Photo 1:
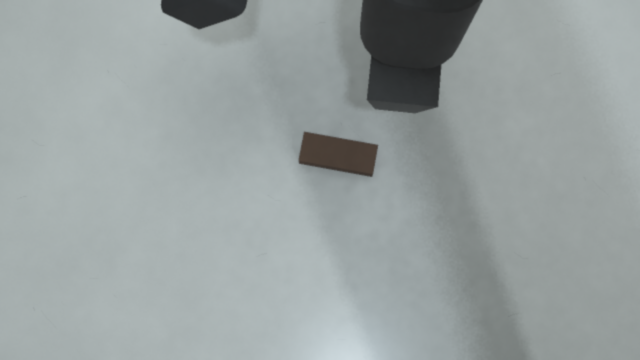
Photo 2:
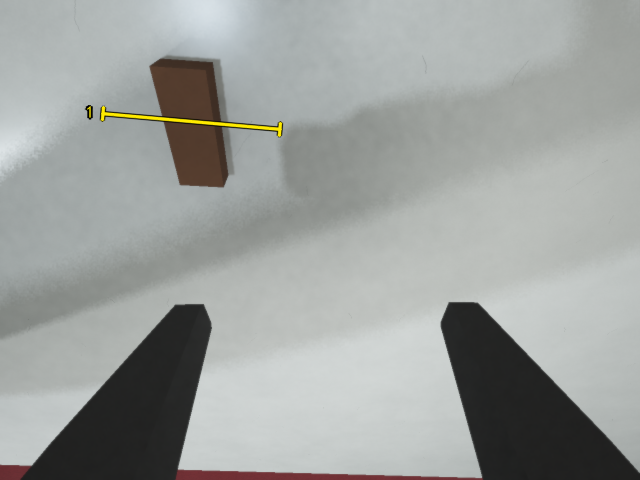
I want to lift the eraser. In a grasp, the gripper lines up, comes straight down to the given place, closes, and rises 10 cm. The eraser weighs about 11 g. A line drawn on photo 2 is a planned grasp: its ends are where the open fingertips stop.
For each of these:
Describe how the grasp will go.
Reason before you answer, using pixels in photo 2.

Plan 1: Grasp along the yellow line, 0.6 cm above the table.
Open fingertips: (102, 113) and (279, 129)
Way in: clear.
The fingers overlap it by 0.5 cm from their tips.
Width at the pads: 2.1 cm
Once gripped, the pads press on it head-on.
Weight: about 11 g
Center of mass: (194, 129), 0.4 cm horizontally from the middle of where it's gripped
The pads can hold that.
Answer: It's held firmly, and lifts cleanly.
